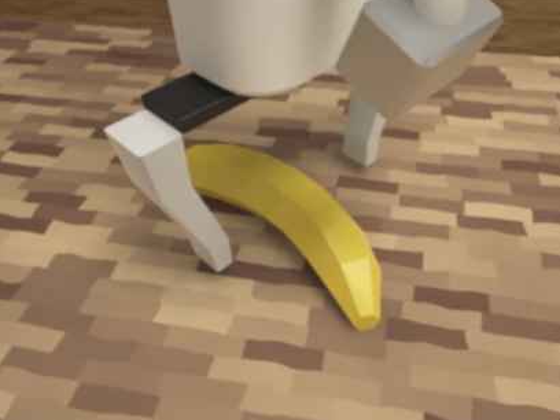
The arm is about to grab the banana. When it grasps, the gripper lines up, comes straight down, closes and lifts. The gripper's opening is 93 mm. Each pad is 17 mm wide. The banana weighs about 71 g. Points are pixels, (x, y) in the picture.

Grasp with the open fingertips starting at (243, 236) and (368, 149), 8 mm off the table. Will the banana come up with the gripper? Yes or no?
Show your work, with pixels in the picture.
Way in: clear.
The fingers overlap it by 20 mm from their tips.
Width at the pads: 32 mm
Once gripped, the pads press on it head-on.
Weight: about 71 g
Center of mass: (277, 205), 6 mm horizontally from the middle of where it's gripped
The pads can hold that.
Answer: Yes
